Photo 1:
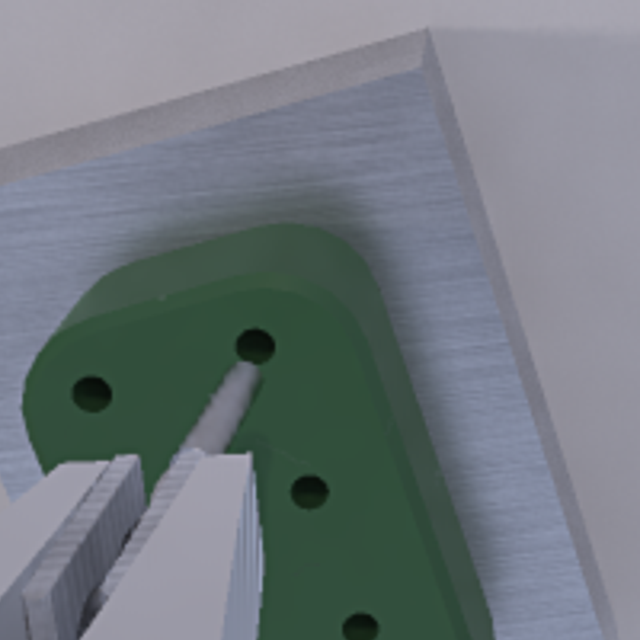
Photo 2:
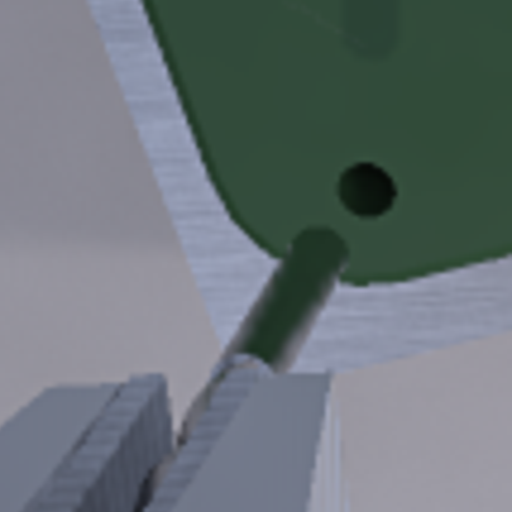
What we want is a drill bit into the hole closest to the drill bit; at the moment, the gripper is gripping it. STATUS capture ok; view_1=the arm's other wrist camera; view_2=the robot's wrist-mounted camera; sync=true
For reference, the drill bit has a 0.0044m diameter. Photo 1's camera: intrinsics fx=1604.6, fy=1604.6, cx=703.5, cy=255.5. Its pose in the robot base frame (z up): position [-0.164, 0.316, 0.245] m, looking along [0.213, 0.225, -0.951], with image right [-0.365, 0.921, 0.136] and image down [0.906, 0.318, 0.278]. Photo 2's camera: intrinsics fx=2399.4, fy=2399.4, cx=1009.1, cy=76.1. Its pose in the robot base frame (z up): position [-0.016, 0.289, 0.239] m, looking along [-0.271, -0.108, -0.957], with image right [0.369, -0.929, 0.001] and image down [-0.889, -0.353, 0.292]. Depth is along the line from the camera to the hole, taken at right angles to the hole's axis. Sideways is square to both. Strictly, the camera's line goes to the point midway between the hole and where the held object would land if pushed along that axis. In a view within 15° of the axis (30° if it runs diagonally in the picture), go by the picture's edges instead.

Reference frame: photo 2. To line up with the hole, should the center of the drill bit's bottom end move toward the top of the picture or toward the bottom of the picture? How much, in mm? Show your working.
Leading end at [320, 251], hole at [366, 190]
Gap along the axis ≈ 12.2 mm
Pushed straight in, it lands at [362, 196]
Its miss has a component of 5.8 px toward the bottom of the picture
Scale that way ≈ 11.92 px/mm
Offset = 5.8 / 11.92 = 0.5 mm
Final answer: Up, 0.5 mm
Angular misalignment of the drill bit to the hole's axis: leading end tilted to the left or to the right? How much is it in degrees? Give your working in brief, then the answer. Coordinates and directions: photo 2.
Leading end at [320, 251]
20 mm back along its center line: [258, 358]
If it were straight, that would be at [238, 360]
The difference has a component of 20.4 px to the right
At about 15.04 px/mm, that's 20.4 / 15.04 = 1.4 mm
Its rear end leans asin(1.4 / 20) = 4° that way, so its leading end points to the left
Final answer: Left, 4 degrees
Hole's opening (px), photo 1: [255, 346]
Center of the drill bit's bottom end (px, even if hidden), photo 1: [244, 378]
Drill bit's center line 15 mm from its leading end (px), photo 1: [214, 431]
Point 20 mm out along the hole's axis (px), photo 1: [231, 408]
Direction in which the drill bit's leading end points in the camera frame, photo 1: [-0.07, -0.29, 0.96]
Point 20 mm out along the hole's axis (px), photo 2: [295, 285]
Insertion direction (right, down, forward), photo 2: [0.00, -0.29, 0.96]
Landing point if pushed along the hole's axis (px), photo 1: [258, 342]
